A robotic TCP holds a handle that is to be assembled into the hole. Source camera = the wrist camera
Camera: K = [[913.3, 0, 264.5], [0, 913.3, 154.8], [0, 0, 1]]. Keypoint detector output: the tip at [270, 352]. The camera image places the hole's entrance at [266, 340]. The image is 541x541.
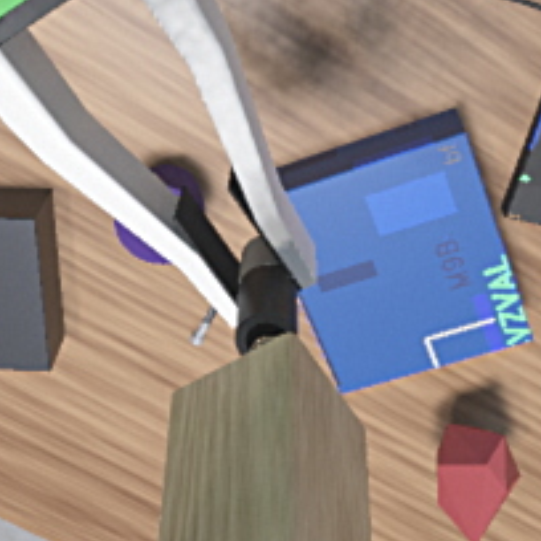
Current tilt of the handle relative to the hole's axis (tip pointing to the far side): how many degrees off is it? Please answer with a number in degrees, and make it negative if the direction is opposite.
0

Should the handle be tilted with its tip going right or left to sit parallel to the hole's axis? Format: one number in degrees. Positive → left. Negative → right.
0

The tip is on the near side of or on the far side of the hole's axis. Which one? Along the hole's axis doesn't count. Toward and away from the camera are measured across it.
Near side

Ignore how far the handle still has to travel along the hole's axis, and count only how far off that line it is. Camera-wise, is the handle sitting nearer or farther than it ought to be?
nearer

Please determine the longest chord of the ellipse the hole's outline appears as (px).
43

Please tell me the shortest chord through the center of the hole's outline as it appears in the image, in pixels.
36

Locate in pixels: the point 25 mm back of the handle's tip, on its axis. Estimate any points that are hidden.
[268, 421]

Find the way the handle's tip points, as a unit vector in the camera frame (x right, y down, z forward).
[0.02, -0.40, 0.92]

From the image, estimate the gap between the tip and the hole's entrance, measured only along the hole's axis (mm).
8.9

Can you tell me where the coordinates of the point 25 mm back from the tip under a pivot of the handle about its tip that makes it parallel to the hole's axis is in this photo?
[268, 421]

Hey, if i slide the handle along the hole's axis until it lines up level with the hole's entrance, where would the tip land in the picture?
[270, 331]

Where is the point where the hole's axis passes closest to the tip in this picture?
[266, 362]
